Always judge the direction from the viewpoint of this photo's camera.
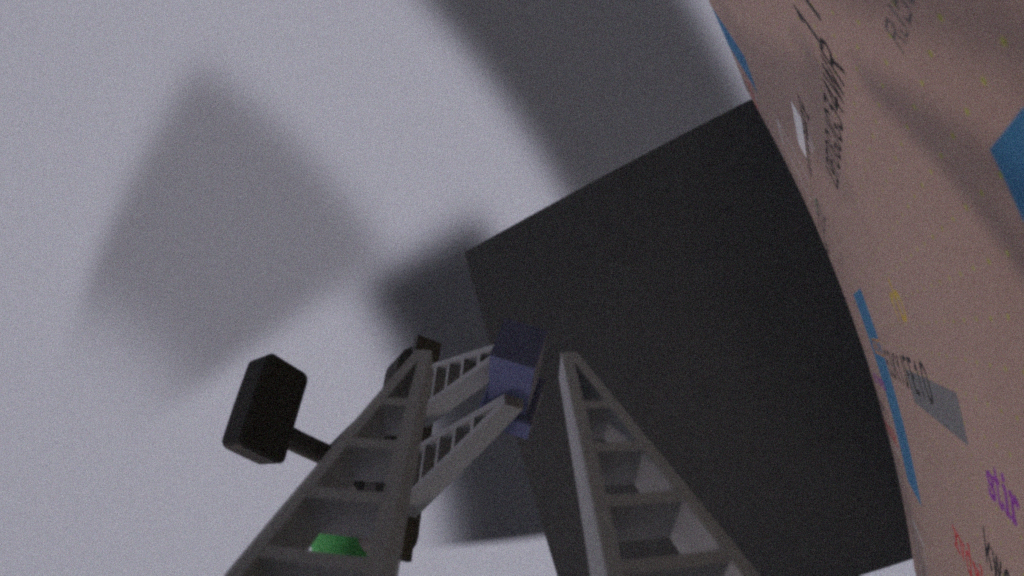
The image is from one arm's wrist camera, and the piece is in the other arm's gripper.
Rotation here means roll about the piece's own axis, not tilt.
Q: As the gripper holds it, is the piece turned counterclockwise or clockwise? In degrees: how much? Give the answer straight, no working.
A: 15° clockwise
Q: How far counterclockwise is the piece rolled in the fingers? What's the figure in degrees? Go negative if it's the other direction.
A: -15
